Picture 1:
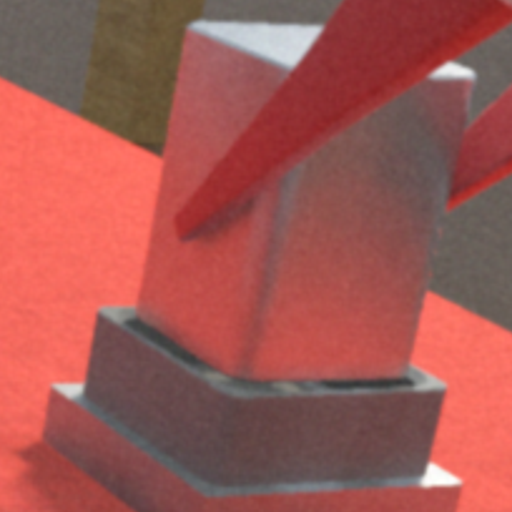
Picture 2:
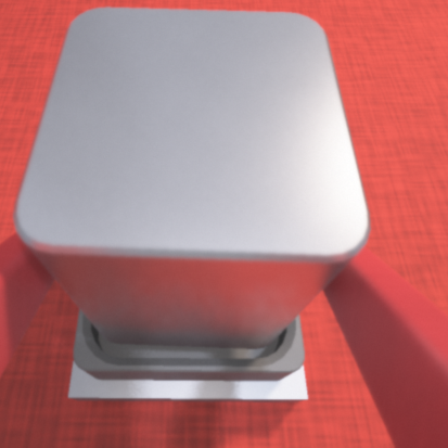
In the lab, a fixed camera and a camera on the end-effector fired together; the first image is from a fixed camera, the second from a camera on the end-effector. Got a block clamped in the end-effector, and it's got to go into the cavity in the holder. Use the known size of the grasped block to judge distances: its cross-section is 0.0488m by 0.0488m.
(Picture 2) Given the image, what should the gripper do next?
It's lined up and straight, so guide it straight in.
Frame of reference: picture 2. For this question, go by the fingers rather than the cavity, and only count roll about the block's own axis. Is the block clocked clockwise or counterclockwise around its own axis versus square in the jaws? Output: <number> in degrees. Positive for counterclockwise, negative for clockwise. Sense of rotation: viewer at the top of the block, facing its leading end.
0.4
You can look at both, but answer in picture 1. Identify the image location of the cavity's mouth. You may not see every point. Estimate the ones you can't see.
(267, 345)
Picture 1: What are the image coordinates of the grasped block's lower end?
(268, 345)
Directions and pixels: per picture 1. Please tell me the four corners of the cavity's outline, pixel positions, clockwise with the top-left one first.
(108, 310), (296, 306), (435, 383), (235, 390)
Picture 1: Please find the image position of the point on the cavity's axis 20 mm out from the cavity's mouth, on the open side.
(284, 263)
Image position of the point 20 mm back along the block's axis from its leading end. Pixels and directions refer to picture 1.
(285, 262)
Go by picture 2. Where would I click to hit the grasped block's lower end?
(189, 254)
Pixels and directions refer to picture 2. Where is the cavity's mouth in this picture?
(189, 254)
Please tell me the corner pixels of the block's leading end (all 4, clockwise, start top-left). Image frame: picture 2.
(119, 180), (264, 184), (277, 347), (96, 340)
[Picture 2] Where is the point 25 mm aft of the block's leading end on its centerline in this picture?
(190, 219)
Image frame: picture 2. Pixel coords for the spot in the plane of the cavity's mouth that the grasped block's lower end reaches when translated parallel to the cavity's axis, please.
(189, 254)
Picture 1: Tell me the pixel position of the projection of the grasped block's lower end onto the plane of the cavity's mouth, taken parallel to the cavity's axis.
(267, 345)
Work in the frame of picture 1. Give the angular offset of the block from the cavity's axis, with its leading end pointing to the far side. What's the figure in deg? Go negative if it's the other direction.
0.1
